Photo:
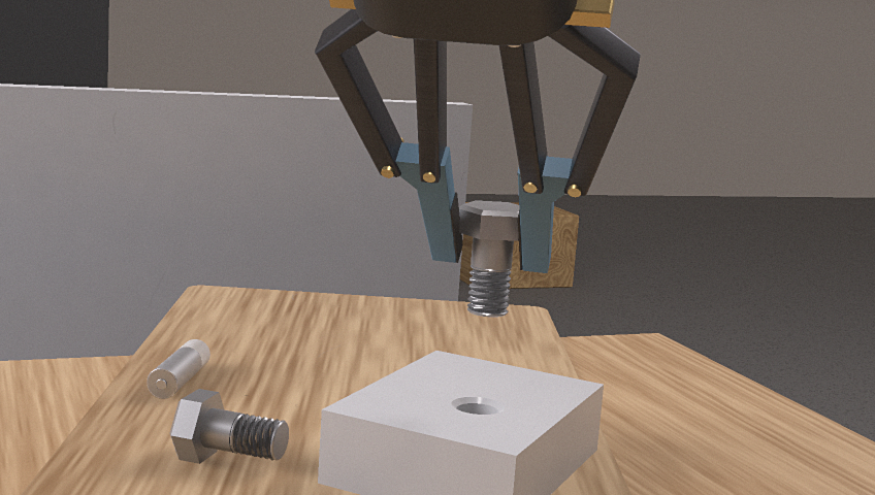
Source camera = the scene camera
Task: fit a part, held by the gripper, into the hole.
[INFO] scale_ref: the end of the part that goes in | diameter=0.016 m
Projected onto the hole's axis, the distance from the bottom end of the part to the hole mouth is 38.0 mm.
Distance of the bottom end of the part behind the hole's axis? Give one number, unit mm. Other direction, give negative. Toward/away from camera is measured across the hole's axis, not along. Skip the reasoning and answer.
-1.2
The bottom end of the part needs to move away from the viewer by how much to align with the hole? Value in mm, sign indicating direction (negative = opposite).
1.2
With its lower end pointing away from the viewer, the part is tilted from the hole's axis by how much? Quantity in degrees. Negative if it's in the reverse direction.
0
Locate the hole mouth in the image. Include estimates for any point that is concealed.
[477, 405]
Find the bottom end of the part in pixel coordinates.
[487, 312]
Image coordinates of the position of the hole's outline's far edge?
[478, 398]
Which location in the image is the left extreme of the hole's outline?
[456, 403]
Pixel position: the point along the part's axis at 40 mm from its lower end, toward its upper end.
[495, 209]
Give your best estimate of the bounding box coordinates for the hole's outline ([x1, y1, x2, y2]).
[456, 398, 499, 412]
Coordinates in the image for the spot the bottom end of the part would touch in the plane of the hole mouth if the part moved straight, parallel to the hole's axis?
[479, 406]
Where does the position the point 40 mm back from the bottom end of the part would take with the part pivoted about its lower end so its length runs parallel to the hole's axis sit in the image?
[495, 209]
